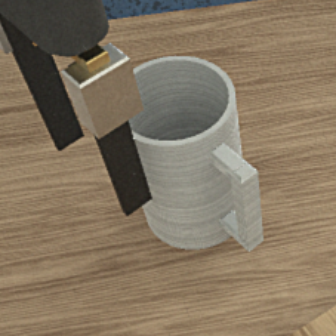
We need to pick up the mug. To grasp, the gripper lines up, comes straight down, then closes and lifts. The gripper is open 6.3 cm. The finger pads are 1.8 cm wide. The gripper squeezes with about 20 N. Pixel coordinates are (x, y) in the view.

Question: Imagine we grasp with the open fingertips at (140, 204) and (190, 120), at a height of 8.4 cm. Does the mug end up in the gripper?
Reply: Yes.
